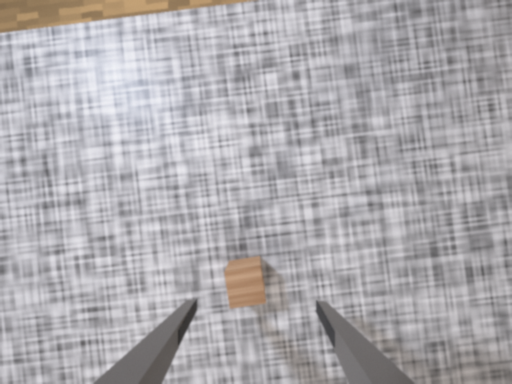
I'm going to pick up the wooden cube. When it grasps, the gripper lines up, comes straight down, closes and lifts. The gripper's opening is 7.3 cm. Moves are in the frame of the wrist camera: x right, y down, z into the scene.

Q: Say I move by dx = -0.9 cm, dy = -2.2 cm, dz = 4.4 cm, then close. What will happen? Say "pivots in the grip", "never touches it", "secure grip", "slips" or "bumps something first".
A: never touches it

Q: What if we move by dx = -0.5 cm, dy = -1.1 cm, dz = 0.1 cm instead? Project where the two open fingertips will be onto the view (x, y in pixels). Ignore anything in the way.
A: [189, 286] and [306, 288]
